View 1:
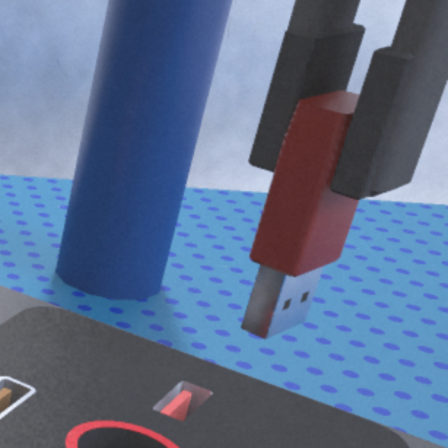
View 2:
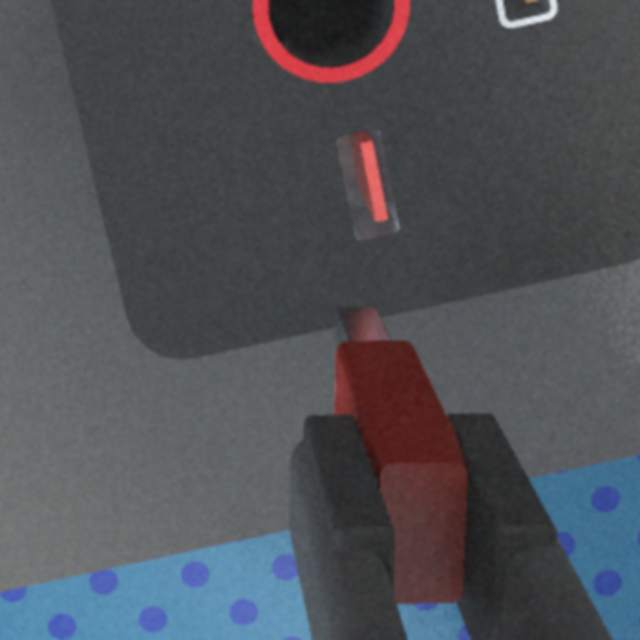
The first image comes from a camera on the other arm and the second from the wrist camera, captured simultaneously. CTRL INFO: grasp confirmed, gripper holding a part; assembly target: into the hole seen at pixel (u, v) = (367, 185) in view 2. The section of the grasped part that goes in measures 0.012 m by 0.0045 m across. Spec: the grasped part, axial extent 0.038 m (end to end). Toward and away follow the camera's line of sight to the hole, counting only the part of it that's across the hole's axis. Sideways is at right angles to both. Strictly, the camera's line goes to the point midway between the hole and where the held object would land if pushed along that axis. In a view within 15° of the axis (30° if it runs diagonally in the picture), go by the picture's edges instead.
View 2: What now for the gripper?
Turn the part 12° anticlockwise, as seen from its rear end. Shift the part 9.8 mm to the right and 13.7 mm toward the viewer. Then push it straight in.
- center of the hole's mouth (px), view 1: [183, 400]
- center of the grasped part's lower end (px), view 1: [272, 325]
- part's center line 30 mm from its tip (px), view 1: [327, 153]
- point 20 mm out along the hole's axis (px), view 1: [212, 291]
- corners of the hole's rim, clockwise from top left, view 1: [151, 408], [182, 380], [213, 392], [183, 421]
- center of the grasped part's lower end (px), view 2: [355, 357]
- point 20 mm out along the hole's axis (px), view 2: [400, 239]
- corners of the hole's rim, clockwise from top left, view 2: [335, 138], [379, 128], [400, 231], [356, 241]
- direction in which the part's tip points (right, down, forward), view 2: [0.00, -0.21, 0.98]
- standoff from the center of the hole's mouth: 10.5 mm
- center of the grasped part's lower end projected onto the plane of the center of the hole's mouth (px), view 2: [341, 322]
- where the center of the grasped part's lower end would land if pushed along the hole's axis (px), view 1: [256, 380]
